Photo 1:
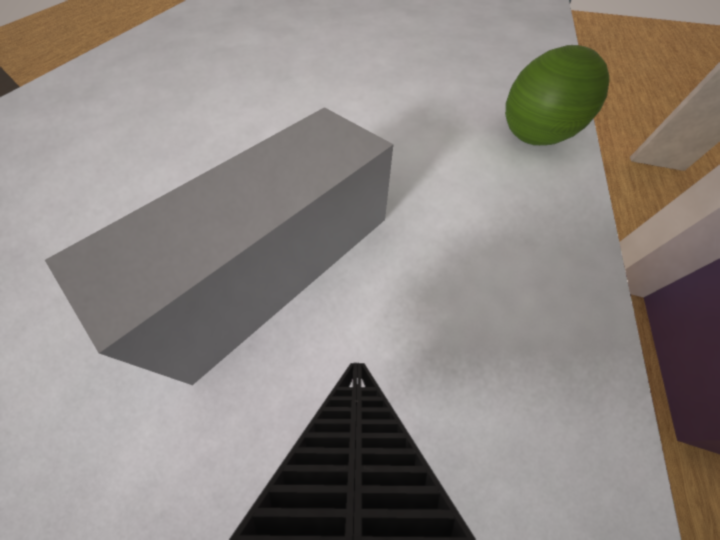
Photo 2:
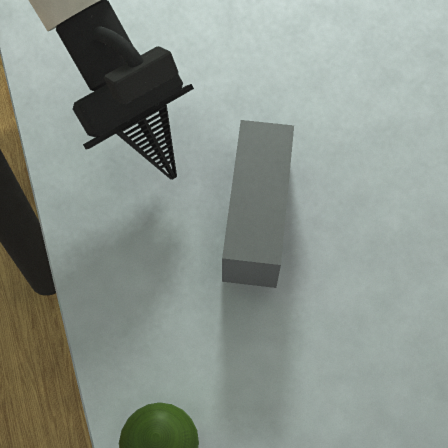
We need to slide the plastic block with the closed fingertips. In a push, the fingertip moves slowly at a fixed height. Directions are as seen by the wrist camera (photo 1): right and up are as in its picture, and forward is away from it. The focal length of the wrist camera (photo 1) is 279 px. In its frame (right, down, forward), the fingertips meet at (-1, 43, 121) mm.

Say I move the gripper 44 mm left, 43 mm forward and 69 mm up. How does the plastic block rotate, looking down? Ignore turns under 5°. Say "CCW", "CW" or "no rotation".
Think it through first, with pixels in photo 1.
The push goes from (357, 369) to (282, 226).
In photo 1, it goes mostly up.
The center of mass is at (264, 234).
The push's line passes right of the center of mass.
Pushing up, right of the center of mass, turns it counterclockwise.
Answer: CCW

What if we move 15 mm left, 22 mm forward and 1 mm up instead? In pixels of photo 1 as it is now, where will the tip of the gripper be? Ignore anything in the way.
(328, 352)

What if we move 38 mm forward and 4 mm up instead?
(358, 338)
